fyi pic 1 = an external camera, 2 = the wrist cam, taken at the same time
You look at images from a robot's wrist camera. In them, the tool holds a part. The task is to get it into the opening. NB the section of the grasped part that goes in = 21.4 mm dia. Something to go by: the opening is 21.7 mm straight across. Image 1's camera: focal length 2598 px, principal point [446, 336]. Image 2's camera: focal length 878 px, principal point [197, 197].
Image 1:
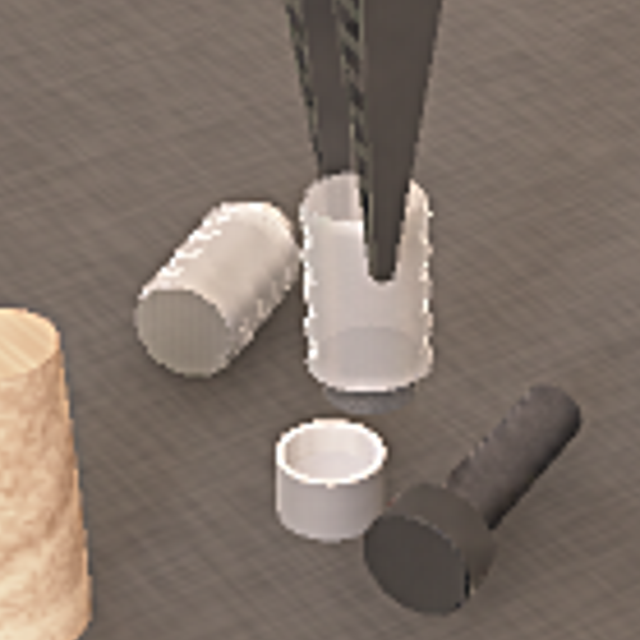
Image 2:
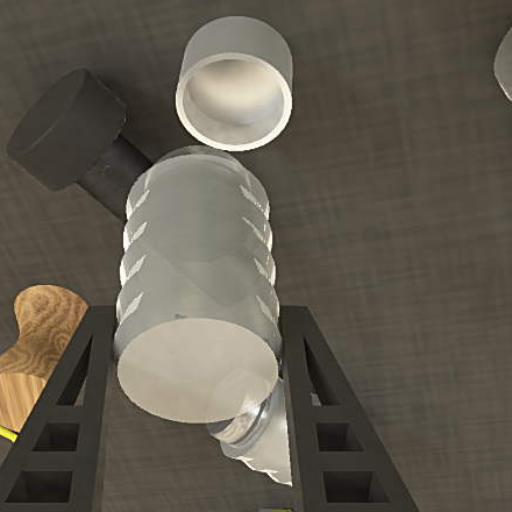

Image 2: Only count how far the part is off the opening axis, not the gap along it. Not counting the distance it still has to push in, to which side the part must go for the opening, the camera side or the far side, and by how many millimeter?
To the camera side, 8.4 mm.
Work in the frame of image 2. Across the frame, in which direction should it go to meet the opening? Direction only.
right
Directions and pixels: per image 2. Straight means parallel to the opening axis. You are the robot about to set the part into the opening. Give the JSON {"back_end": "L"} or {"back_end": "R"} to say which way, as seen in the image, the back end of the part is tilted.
{"back_end": "R"}
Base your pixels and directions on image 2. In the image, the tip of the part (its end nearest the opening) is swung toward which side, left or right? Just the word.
left
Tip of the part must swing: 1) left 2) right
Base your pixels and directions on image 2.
2
